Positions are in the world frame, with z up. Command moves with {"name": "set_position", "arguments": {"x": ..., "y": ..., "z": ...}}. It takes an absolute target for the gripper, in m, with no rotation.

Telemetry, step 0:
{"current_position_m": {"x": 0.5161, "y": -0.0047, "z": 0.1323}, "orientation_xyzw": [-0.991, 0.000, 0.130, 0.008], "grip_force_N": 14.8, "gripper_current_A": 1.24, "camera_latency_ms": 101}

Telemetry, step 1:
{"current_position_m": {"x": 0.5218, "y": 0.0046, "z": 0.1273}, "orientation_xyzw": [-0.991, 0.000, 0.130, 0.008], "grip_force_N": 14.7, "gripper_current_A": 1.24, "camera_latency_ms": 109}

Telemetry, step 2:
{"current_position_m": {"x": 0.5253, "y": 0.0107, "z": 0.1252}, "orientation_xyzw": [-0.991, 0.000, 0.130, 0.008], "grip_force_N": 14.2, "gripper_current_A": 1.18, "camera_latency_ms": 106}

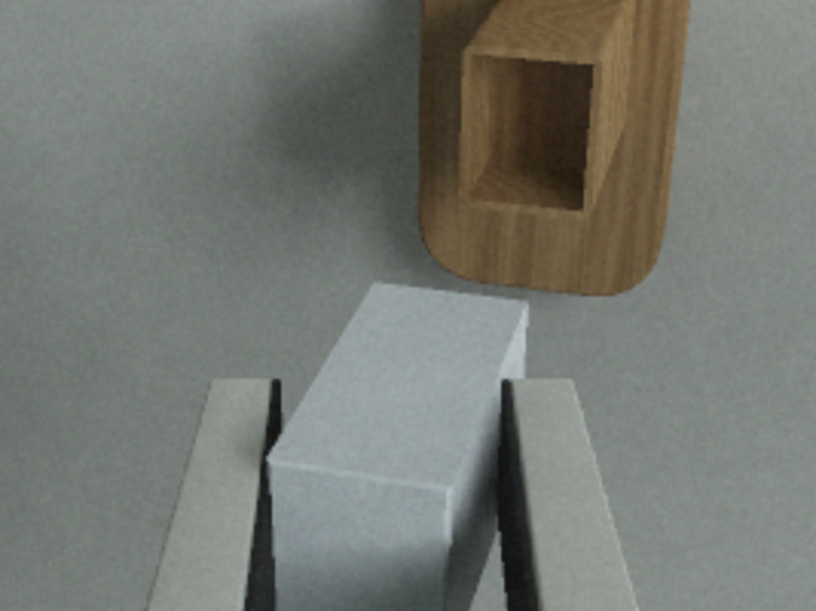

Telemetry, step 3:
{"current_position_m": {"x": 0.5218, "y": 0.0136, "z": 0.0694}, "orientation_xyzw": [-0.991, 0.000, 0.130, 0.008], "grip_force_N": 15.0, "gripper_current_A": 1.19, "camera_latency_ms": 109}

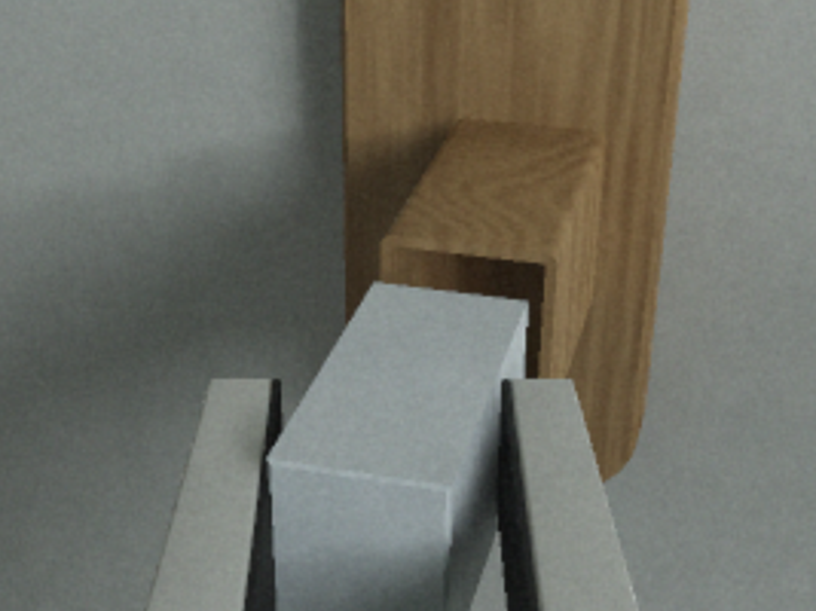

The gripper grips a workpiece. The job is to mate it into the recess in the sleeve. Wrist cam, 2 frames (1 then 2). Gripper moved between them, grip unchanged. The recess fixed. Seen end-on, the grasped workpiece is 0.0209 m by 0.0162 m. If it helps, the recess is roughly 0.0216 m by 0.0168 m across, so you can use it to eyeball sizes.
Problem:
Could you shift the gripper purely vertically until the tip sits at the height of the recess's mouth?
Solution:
{"name": "set_position", "arguments": {"x": 0.5218, "y": 0.0136, "z": 0.0618}}

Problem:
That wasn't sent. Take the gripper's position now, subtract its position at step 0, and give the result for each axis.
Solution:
{"x": 0.0057, "y": 0.0183, "z": -0.0629}

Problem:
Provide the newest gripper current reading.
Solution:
1.19 A
